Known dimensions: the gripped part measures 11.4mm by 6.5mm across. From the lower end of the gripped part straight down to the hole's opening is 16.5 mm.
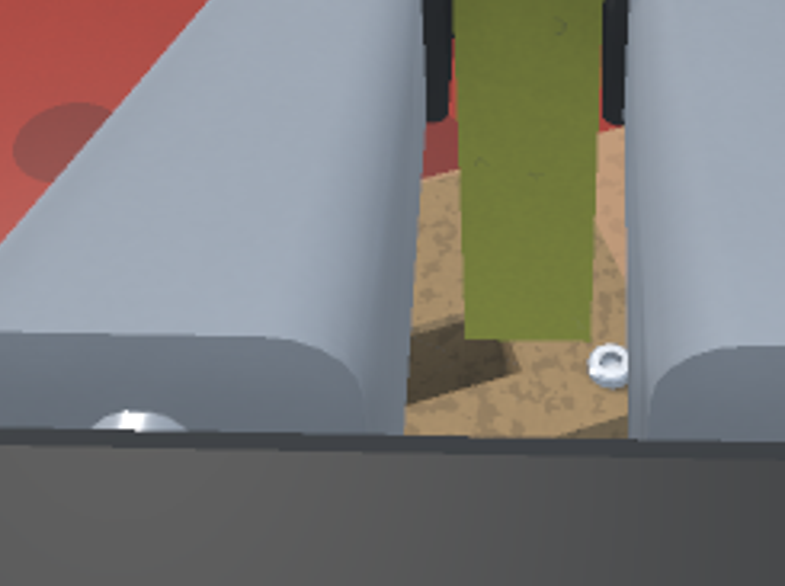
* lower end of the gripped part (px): (528, 311)
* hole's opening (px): (449, 354)
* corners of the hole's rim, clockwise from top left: (378, 341), (497, 307), (522, 367), (400, 403)
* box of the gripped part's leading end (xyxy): [465, 282, 590, 341]
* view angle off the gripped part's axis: 37.1 deg
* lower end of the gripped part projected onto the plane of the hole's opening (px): (527, 417)
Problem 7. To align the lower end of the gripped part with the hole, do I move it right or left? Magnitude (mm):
left, 7.7 mm
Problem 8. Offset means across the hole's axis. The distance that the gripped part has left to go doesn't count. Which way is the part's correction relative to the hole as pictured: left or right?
Left
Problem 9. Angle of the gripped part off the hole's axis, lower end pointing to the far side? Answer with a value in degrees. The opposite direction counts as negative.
0.6
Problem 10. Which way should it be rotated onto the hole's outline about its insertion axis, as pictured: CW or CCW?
CCW
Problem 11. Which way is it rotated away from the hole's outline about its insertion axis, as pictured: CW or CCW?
CW
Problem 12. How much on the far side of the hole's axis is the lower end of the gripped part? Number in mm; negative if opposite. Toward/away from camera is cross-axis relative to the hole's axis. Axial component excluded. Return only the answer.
-7.6
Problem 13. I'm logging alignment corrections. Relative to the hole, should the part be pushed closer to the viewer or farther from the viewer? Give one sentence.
It should be pushed farther from the viewer.
